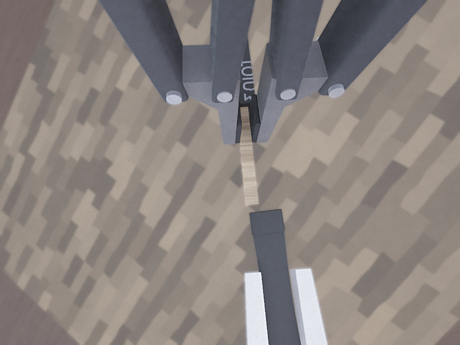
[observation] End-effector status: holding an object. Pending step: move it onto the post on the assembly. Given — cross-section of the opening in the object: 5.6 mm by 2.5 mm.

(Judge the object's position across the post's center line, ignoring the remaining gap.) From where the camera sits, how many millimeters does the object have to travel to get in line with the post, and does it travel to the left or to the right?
5 mm, to the left
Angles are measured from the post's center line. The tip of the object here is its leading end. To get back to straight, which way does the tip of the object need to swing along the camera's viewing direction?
Away from the camera
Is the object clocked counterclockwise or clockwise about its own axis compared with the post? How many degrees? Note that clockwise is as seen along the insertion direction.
counterclockwise, 6 degrees
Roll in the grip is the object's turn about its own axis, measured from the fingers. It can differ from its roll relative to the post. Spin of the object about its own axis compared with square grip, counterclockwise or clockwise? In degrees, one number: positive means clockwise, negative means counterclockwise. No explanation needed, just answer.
-5
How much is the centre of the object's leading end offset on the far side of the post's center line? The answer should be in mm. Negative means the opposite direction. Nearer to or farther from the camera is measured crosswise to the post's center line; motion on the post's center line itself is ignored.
-2
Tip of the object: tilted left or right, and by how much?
Left by 2°
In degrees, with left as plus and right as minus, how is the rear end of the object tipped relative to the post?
-2°
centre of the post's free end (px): (252, 205)
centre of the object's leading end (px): (264, 210)
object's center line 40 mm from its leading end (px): (280, 321)
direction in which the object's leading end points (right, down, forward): [-0.12, -0.98, 0.17]
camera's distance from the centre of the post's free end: 10.4 cm
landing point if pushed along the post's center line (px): (263, 202)
